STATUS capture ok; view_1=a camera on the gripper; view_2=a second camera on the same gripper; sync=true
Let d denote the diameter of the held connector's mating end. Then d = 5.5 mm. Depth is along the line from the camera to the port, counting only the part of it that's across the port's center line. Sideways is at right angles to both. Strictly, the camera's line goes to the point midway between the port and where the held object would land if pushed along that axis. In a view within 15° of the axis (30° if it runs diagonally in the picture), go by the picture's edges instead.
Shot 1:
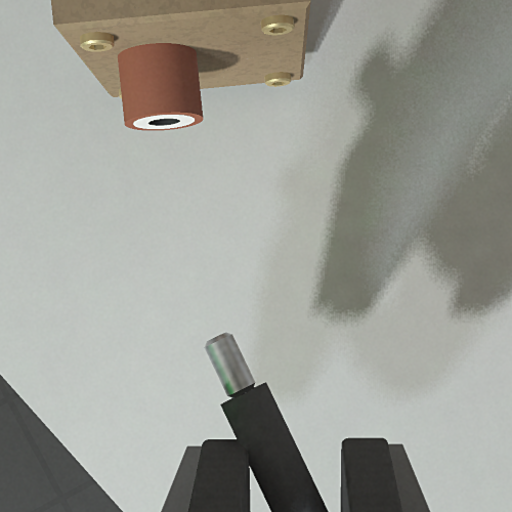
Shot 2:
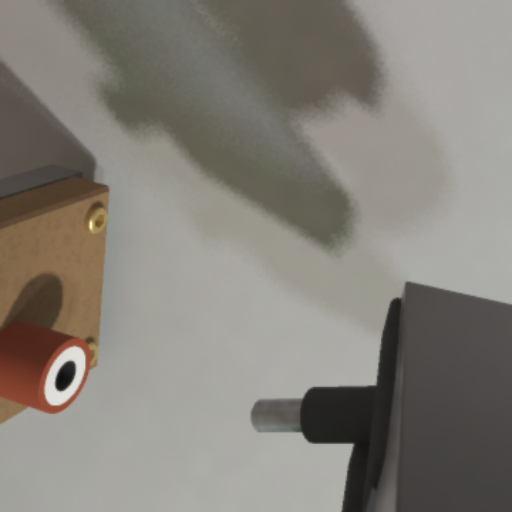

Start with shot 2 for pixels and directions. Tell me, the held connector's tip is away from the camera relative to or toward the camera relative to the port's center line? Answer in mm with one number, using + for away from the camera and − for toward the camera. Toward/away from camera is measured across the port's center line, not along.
-4

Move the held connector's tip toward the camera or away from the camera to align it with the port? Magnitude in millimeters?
away, 4 mm

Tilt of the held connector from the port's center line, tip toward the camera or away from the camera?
away

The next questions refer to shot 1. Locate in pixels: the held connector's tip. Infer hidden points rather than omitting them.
(216, 336)

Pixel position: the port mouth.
(164, 121)

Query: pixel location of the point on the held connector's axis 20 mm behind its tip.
(265, 439)

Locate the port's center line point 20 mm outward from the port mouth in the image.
(175, 233)

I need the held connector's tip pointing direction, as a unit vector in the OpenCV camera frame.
[-0.44, -0.90, 0.04]

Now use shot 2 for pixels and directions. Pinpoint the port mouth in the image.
(65, 375)

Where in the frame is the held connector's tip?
(256, 415)

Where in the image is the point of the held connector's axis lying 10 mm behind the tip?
(308, 415)

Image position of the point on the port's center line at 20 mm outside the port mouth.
(161, 407)

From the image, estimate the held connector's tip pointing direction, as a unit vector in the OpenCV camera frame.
[-0.93, 0.10, 0.35]

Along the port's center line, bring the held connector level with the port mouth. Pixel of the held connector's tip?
(60, 352)

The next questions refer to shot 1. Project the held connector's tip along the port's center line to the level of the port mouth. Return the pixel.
(193, 116)

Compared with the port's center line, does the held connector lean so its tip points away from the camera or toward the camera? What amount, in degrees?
away, 4.3°
